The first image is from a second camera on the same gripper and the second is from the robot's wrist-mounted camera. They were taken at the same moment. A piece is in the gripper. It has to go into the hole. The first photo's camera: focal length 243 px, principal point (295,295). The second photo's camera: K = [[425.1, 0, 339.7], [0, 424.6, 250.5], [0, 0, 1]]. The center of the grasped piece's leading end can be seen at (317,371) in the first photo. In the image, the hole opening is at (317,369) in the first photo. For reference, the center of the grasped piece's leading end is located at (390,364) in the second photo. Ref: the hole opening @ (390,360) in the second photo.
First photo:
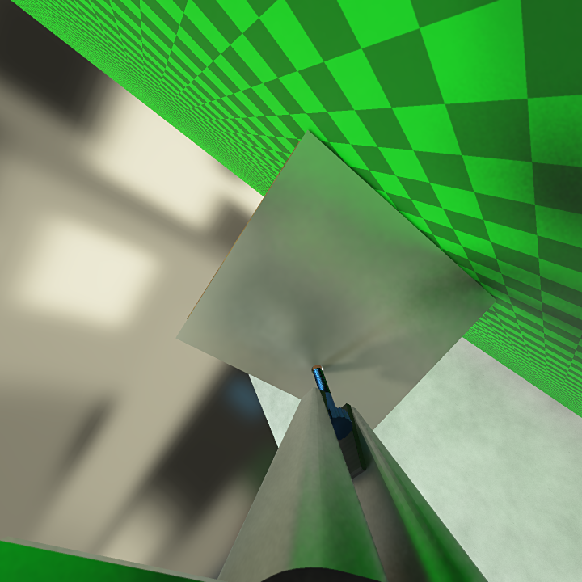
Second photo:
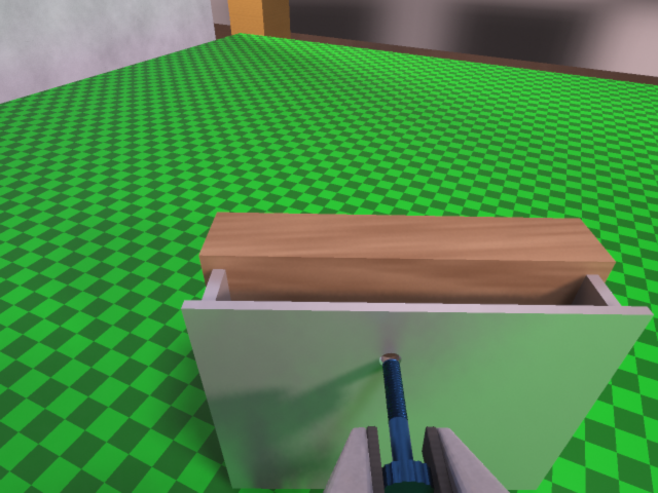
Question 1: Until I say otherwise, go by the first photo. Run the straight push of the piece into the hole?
Yes. It's lined up and straight, so push it straight in.

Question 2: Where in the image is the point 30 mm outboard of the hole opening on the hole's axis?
(338,433)

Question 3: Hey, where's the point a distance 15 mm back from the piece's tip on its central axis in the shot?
(326,398)

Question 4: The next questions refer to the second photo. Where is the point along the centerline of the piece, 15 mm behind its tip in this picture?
(398,426)

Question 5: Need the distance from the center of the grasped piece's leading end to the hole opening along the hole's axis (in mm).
1.1

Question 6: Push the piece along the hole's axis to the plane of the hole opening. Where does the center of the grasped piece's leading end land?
(390,360)

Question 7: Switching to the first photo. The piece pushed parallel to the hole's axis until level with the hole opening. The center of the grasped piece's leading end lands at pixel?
(317,369)
